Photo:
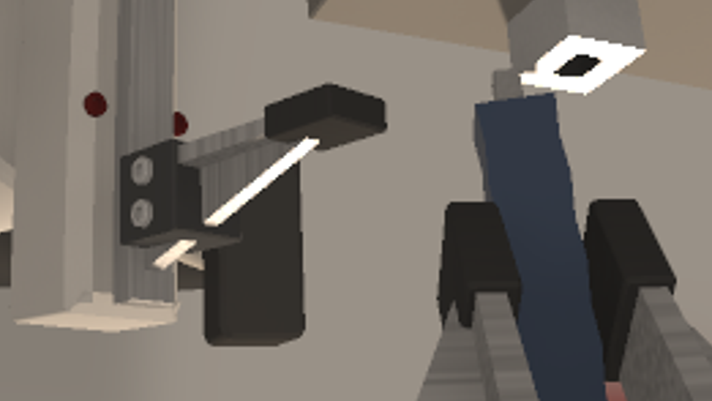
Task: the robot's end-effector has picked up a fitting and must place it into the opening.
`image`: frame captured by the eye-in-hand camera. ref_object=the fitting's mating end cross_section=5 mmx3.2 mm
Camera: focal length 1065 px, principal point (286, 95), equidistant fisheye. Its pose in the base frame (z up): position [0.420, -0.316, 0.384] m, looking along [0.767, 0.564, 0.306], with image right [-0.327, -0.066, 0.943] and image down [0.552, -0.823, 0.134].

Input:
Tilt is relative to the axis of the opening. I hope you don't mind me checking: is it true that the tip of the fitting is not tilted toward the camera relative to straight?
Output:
No

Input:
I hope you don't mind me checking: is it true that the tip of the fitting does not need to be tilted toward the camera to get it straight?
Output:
Yes

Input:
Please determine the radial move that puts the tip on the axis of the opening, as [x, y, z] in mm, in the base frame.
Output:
[-4.7, -0.9, 7.5]

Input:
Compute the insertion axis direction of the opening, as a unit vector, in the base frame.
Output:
[-0.18, 0.98, 0.00]

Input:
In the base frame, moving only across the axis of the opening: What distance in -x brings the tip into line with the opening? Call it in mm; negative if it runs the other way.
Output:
5

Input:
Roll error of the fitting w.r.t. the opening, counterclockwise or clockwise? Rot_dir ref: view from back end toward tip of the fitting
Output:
Counterclockwise

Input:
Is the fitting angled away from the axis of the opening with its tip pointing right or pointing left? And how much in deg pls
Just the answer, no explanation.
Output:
Left, 4.6°

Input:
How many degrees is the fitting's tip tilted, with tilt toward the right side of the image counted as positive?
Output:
-4.6°

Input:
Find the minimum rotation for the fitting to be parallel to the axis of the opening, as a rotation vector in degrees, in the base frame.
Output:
[6, 1, 0]

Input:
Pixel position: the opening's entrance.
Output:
(578, 66)

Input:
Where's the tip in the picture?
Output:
(504, 76)

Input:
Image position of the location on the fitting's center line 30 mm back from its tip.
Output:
(549, 327)

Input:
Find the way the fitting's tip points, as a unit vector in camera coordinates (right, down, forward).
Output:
[-0.10, -0.92, 0.38]

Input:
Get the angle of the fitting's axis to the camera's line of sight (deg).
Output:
68.2°

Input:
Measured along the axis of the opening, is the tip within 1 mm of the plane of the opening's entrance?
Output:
Yes

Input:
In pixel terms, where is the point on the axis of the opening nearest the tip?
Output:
(579, 68)

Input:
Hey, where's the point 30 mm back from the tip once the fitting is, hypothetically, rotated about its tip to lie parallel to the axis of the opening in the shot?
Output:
(526, 327)

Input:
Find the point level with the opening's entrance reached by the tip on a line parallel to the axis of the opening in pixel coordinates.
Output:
(504, 73)
